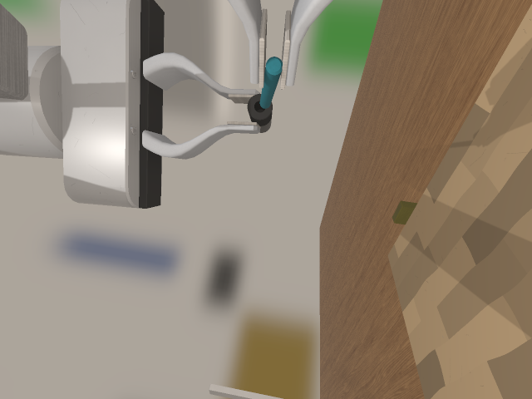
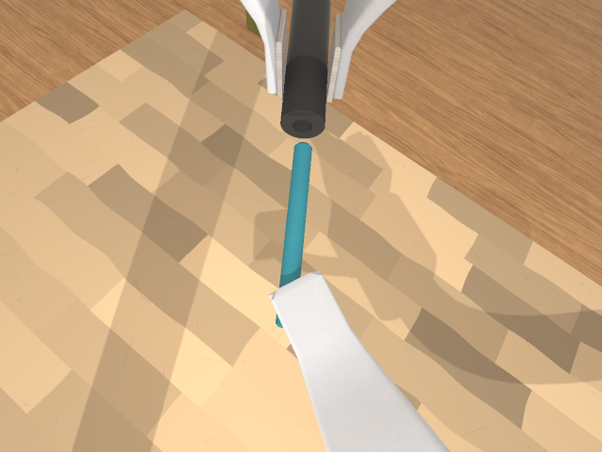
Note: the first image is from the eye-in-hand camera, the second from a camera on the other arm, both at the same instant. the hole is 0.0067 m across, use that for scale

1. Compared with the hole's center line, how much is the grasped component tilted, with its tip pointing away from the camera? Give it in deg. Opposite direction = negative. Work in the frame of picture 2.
-4

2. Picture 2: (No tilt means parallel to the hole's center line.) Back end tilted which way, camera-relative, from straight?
Away from the camera.

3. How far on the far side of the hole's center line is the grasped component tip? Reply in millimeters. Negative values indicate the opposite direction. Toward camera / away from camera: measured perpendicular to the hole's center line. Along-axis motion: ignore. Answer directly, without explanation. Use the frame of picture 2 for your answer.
3.0

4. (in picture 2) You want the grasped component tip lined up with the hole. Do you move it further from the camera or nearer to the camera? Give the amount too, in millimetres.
nearer, 3.0 mm

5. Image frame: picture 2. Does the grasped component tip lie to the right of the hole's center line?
yes

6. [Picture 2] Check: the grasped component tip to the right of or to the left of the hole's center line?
right

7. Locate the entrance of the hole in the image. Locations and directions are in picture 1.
[259, 106]

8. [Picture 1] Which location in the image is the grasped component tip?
[265, 103]

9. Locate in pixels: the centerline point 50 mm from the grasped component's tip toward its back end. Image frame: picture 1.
[272, 73]

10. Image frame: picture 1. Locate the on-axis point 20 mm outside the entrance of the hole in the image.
[258, 97]

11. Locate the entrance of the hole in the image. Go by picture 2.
[302, 126]

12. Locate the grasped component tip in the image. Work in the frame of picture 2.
[303, 145]

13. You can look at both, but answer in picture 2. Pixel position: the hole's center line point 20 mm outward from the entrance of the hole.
[298, 181]

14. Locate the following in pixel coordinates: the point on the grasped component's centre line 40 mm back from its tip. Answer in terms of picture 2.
[291, 264]

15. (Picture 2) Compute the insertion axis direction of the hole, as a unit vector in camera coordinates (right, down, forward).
[0.07, -0.95, 0.29]

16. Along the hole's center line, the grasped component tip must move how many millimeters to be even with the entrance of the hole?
5.3 mm

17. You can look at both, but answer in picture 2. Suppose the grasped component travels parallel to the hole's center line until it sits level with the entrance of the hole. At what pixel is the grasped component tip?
[304, 132]

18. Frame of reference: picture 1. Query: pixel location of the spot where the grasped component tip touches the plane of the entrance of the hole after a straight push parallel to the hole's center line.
[265, 105]

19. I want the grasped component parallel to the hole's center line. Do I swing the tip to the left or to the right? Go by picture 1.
right

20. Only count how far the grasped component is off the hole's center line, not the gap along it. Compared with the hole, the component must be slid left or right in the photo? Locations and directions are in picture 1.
Left
